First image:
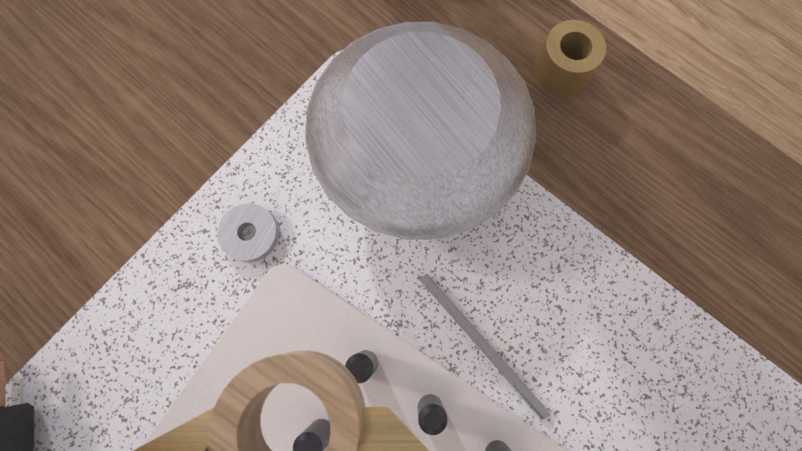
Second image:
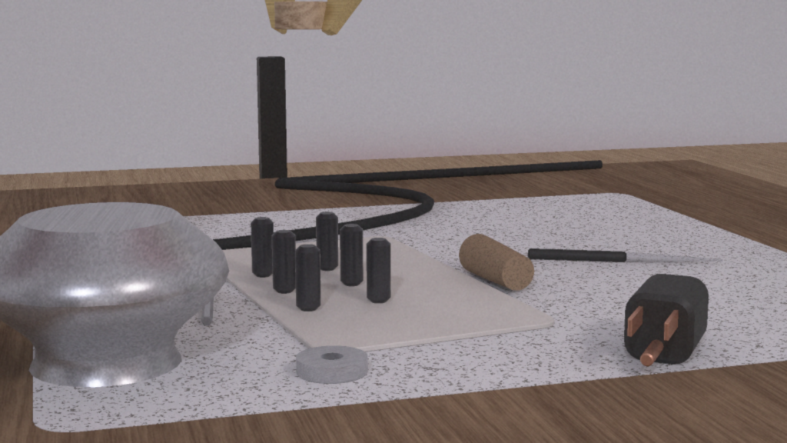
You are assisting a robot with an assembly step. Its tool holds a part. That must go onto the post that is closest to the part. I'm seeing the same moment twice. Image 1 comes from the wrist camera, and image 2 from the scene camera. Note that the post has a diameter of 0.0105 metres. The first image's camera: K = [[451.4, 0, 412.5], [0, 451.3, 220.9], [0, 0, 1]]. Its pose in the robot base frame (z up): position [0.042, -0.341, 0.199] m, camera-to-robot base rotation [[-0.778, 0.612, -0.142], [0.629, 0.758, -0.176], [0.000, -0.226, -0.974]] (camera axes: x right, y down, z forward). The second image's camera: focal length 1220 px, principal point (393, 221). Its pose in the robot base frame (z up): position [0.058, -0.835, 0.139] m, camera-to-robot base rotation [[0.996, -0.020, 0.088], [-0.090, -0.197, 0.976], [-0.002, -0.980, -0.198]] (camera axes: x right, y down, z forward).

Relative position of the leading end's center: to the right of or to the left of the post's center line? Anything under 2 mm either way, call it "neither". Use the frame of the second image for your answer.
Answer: neither
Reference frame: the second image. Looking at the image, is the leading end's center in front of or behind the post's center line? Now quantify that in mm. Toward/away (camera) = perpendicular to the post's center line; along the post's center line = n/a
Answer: 0.5 mm behind
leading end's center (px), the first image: (301, 417)
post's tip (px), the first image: (358, 368)
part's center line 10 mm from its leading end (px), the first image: (284, 431)
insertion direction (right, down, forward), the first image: [0.00, 0.23, 0.97]
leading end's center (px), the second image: (302, 28)
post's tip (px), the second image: (307, 245)
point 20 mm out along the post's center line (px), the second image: (306, 198)
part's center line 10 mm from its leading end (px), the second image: (302, 3)
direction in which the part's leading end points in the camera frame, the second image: [0.00, 0.98, 0.19]
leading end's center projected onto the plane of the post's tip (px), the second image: (306, 245)
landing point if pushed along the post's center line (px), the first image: (360, 369)
